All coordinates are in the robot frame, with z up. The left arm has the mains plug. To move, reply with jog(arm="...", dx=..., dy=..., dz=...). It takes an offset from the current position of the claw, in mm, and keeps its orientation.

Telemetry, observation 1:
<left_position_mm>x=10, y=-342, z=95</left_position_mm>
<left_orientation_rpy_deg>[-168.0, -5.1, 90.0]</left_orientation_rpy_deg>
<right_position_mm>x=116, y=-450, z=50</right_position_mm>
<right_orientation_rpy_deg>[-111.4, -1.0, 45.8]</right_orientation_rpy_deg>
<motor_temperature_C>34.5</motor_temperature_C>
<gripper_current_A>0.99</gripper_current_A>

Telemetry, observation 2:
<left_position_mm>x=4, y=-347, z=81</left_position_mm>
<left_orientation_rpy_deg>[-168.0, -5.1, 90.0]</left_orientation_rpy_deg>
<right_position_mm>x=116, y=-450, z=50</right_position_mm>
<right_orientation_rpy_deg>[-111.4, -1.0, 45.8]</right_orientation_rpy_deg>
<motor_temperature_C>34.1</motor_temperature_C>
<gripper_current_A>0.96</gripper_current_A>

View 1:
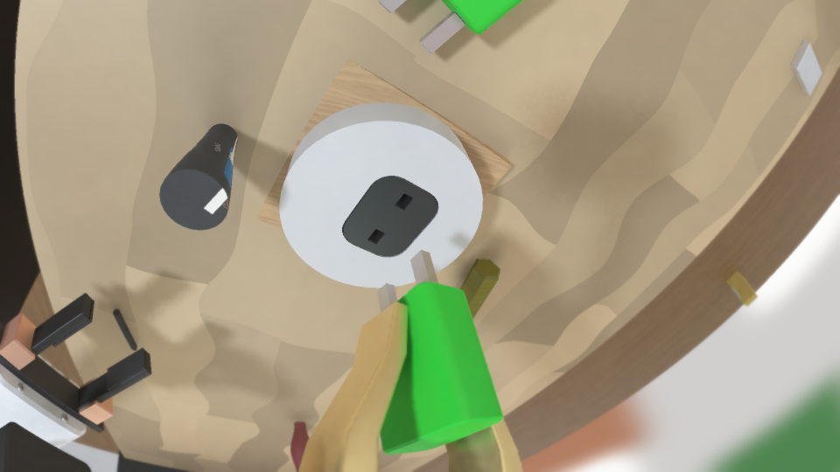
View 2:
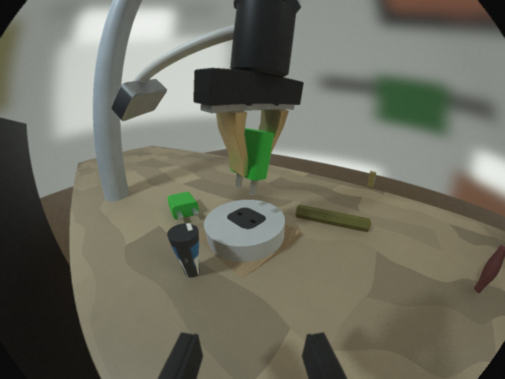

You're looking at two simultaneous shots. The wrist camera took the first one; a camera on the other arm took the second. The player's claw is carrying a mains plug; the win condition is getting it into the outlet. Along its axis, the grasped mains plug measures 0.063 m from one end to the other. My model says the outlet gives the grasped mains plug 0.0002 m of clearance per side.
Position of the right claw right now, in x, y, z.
x=116, y=-450, z=50
